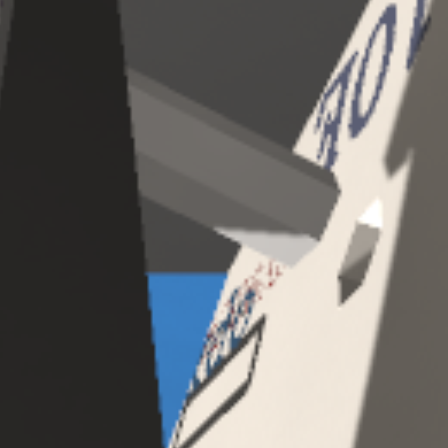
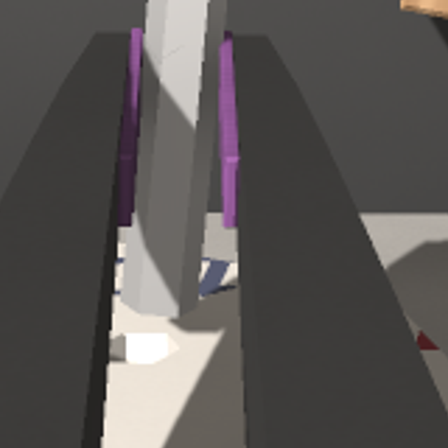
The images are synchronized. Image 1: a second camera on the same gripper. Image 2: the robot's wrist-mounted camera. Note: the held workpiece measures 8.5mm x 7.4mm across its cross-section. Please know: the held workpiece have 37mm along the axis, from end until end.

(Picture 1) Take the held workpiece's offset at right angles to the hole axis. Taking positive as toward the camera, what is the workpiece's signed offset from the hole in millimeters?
+2 mm
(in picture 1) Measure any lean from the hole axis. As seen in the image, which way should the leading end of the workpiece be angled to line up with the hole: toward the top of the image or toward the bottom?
top
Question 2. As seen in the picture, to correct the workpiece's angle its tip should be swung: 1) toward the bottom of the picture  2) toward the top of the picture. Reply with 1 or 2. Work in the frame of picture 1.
2
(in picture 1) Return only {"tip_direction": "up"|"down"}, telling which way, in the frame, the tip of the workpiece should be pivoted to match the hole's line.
{"tip_direction": "up"}
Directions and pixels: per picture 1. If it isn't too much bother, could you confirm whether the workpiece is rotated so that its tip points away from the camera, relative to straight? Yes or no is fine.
Yes
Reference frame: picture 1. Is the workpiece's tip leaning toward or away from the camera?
It's leaning away from the camera.
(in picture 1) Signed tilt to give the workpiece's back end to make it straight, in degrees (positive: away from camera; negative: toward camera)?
+5°
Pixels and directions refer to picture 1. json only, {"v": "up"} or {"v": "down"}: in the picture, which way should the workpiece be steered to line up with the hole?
{"v": "down"}
